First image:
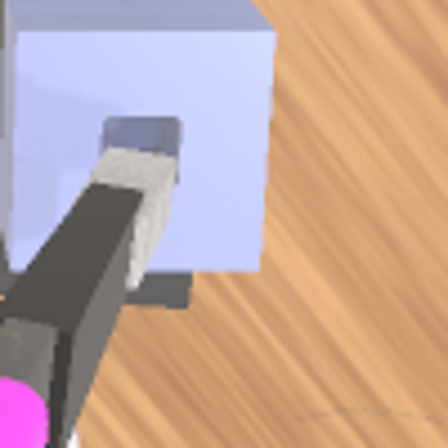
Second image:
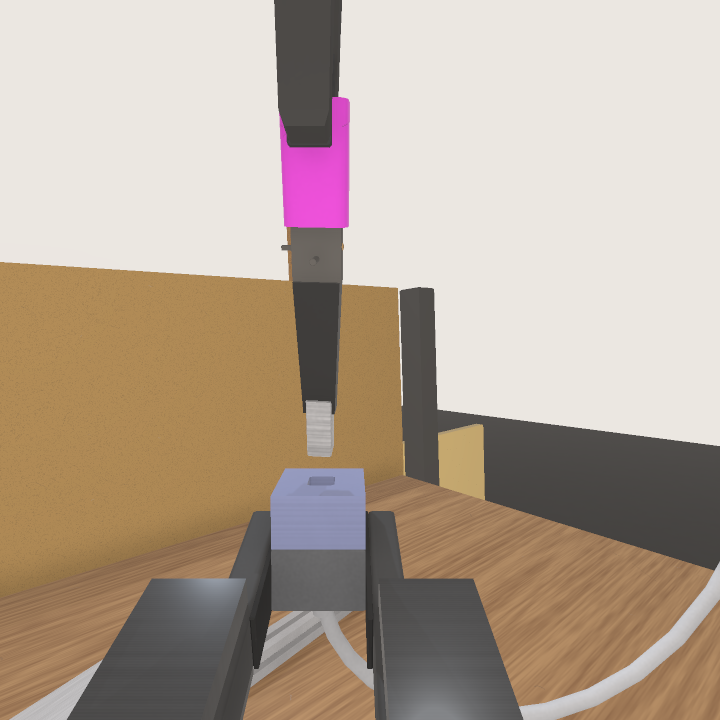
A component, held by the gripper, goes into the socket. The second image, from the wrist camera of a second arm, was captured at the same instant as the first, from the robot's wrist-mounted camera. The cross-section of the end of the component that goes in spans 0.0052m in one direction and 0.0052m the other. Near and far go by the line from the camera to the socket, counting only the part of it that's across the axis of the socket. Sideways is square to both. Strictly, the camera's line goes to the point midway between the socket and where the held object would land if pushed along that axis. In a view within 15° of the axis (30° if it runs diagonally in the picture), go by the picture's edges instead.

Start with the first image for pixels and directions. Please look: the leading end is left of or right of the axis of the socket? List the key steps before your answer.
Leading end at (137, 184), socket at (140, 153)
Gap along the axis ≈ 7.2 mm
Pushed straight in, it lands at (123, 153)
Its miss has a component of 15.3 px left
Scale that way ≈ 13.5 px/mm
Offset = 15.3 / 13.5 = 1.1 mm
Final answer: Left
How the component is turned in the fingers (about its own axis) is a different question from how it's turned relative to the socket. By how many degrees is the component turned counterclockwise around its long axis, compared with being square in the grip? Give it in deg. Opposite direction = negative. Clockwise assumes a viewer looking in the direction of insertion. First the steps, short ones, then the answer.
Across its leading end, its midline runs from (102, 177) to (173, 190)
Square in the fingers, that would run from (101, 180) to (173, 187)
So it's rolled about 5° clockwise
Final answer: -5
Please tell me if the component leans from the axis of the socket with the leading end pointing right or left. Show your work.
Leading end at (137, 184)
30 mm back along its center line: (48, 348)
If it were straight, that would be at (214, 352)
The difference has a component of 148.2 px left
At about 17.33 px/mm, that's 148.2 / 17.33 = 8.6 mm
Its tail end leans asin(8.6 / 30) = 17° that way, so its leading end points right
Final answer: Right
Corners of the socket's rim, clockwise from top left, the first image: (102, 116), (181, 115), (177, 190), (99, 190)
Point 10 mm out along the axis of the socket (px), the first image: (161, 197)
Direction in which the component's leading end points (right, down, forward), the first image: [0.34, -0.30, 0.89]
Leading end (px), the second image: (320, 450)
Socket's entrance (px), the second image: (321, 480)
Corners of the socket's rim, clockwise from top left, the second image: (309, 476), (335, 476), (334, 485), (306, 485)
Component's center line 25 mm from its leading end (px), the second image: (319, 340)
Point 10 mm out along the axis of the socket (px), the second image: (321, 436)
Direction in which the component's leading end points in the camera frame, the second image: [-0.01, 0.93, 0.36]
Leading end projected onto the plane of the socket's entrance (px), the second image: (321, 482)
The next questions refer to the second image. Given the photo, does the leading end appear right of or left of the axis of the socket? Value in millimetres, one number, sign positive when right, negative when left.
-0.1
